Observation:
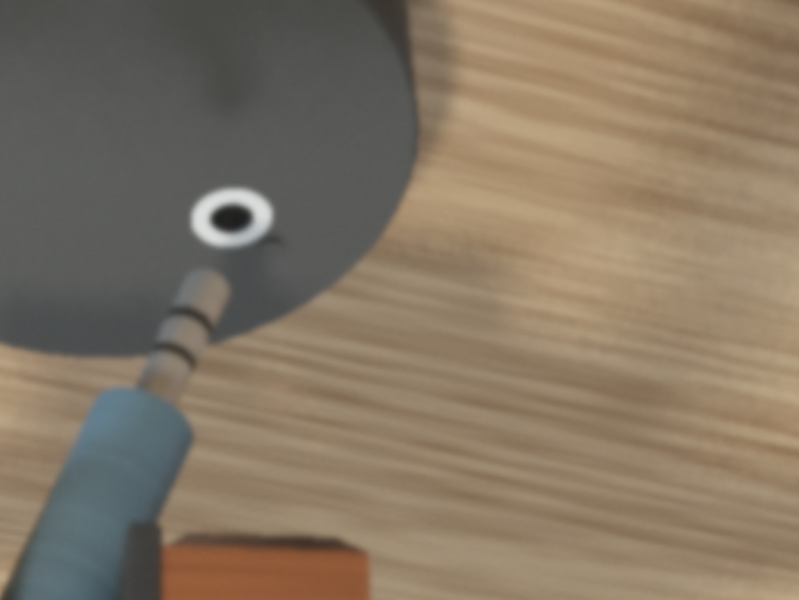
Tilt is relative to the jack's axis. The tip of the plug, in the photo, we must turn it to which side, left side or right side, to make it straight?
left

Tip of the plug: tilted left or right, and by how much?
Right by 21°

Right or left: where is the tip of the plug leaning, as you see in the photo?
right

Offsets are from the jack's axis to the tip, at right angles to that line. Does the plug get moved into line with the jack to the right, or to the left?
right

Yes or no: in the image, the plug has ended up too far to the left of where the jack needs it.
Yes

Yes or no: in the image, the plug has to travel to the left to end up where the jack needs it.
No

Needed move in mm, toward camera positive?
-5.7 mm
